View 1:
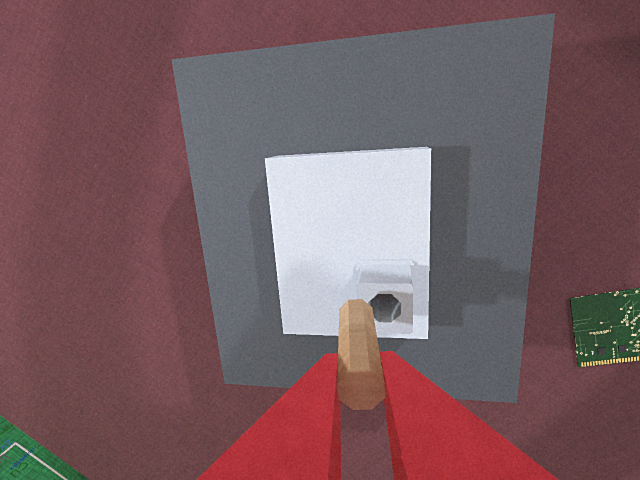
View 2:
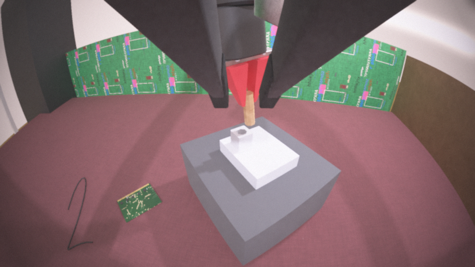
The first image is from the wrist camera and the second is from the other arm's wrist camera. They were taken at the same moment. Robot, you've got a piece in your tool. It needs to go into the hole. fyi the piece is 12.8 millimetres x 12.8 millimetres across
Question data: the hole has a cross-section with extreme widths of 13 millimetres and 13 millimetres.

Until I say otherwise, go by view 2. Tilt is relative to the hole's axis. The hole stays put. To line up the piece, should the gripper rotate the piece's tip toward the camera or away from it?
Rotate the tip 4° toward the camera.
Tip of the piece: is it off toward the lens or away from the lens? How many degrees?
Away from the lens, 4°
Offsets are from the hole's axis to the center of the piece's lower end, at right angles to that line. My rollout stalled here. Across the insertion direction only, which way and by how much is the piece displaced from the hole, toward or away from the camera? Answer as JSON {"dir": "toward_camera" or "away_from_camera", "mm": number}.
{"dir": "away_from_camera", "mm": 3.8}
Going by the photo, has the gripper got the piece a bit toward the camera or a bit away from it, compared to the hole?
A bit away from the camera, 3.8 mm.
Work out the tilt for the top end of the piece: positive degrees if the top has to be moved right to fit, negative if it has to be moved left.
+6°
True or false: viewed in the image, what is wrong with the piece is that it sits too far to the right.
True
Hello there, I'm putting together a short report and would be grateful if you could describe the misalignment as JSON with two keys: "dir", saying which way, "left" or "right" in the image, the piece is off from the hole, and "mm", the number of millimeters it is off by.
{"dir": "right", "mm": 10.7}
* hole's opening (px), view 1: (384, 308)
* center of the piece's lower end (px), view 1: (356, 314)
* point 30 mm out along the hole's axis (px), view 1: (383, 349)
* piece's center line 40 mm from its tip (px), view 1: (360, 381)
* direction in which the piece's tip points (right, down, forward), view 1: [0.06, -0.28, 0.96]
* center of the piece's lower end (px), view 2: (249, 123)
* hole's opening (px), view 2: (241, 131)
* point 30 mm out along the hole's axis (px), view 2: (241, 111)
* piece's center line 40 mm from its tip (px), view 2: (247, 95)
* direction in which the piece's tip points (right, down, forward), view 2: [0.10, 0.79, 0.61]
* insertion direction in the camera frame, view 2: [0.00, 0.83, 0.56]
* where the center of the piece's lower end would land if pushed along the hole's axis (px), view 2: (249, 130)
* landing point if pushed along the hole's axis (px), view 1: (358, 301)
